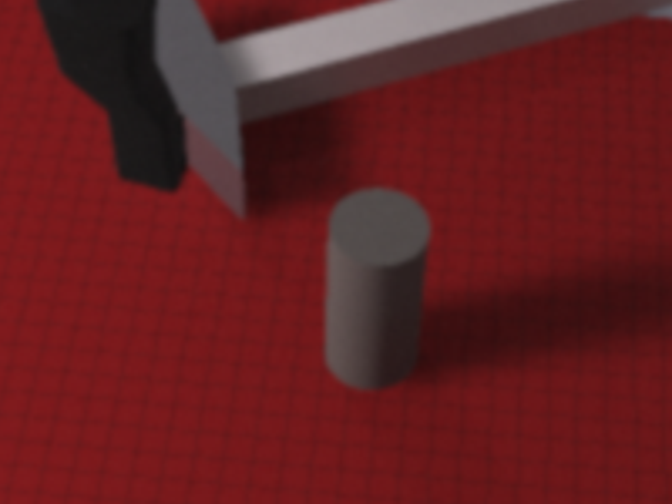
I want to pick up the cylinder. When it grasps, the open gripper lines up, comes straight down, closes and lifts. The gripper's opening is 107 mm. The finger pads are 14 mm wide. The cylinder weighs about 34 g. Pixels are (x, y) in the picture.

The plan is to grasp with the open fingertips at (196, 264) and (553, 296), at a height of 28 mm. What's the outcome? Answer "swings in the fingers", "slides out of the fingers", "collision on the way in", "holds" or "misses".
holds
